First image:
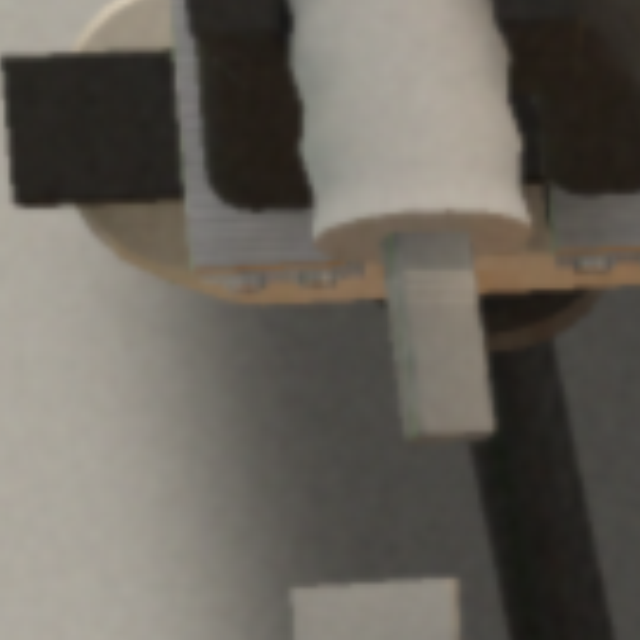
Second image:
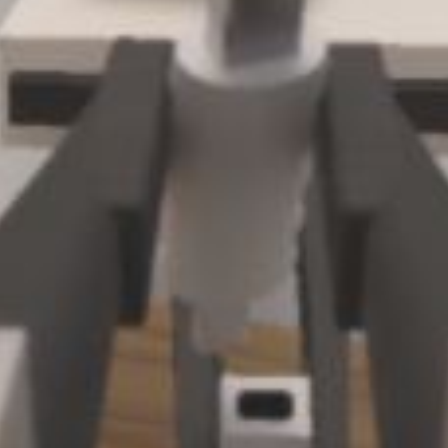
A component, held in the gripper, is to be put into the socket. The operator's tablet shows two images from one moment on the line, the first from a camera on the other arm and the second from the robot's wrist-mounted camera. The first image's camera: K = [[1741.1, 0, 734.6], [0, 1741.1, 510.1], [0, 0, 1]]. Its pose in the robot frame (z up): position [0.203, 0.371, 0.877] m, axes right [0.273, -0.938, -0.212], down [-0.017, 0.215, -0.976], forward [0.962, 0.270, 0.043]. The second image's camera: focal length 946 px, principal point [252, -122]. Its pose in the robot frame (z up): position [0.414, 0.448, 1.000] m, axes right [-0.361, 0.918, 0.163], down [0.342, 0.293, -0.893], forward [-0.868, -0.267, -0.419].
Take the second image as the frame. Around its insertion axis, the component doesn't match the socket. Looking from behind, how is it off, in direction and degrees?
Counter-clockwise by 23°
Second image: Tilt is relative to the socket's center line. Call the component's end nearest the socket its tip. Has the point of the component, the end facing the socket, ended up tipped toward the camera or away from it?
Away from it
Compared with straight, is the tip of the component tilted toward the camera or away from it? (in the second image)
The tip is tilted 5° away from the camera.
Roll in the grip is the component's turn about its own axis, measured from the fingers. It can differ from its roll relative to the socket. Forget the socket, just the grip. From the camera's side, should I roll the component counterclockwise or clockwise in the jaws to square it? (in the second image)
clockwise
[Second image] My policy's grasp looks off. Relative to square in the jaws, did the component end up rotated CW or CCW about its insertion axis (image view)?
CCW
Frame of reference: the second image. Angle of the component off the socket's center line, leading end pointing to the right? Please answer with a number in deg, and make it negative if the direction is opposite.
-4
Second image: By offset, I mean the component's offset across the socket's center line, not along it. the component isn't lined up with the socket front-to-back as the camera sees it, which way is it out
back, away from the camera
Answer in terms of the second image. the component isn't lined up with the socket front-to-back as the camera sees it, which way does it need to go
forward, toward the camera
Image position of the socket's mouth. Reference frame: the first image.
[377, 583]
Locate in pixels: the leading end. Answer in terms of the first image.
[450, 437]
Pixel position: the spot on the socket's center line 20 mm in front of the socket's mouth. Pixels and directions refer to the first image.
[362, 331]
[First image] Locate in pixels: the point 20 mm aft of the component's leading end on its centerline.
[419, 193]
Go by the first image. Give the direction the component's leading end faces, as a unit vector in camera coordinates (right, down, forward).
[0.15, 0.98, -0.13]
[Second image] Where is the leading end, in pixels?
[218, 338]
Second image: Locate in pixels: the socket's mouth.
[265, 404]
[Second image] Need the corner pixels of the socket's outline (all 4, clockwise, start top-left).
[238, 390], [292, 391], [293, 419], [238, 418]
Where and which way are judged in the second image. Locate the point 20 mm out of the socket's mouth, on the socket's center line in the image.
[269, 297]
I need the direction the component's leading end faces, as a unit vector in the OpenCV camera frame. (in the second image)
[-0.09, 0.86, 0.50]
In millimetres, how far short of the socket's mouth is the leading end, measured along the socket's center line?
11.0 mm
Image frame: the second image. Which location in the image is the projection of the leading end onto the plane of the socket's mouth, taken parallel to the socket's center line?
[217, 394]
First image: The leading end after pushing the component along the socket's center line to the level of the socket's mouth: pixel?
[459, 577]
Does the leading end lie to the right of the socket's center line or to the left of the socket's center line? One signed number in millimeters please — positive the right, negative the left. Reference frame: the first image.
6.4
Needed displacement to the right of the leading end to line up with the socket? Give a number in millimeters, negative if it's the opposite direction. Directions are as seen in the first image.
-6.4
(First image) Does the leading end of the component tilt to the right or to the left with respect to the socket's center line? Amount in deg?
4° right
